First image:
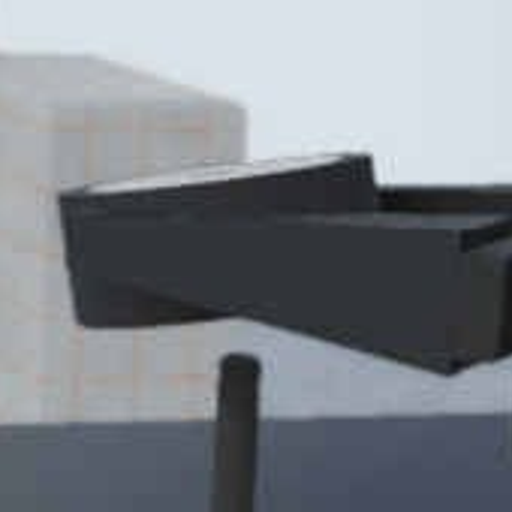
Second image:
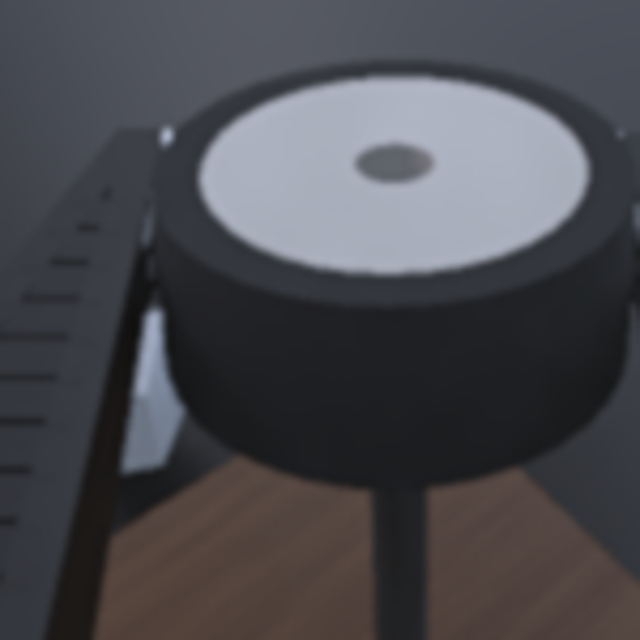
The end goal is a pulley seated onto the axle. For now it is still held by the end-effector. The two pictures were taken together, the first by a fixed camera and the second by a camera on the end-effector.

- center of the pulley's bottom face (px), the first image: [233, 305]
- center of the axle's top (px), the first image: [240, 355]
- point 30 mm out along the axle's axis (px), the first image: [252, 129]
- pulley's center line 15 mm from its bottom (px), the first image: [217, 192]
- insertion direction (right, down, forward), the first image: [-0.07, 0.97, 0.22]
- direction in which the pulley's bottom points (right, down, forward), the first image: [0.12, 0.98, 0.16]
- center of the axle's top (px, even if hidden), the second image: [397, 394]
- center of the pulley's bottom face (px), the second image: [396, 333]
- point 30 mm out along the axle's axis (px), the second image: [393, 144]
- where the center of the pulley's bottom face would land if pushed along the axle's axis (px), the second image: [397, 382]
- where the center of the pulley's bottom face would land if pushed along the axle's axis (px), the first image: [230, 354]
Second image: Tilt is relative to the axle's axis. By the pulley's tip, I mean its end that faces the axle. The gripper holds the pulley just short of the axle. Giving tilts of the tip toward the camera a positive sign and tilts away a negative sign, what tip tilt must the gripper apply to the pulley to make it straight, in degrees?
-12°
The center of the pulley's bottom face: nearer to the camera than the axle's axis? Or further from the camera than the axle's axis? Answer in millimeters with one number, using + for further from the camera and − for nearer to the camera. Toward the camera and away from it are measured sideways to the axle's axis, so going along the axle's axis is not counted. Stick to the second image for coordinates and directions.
+1.4
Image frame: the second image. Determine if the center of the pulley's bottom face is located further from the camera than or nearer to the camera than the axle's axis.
further
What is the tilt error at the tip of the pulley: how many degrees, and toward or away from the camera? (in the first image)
4° toward the camera
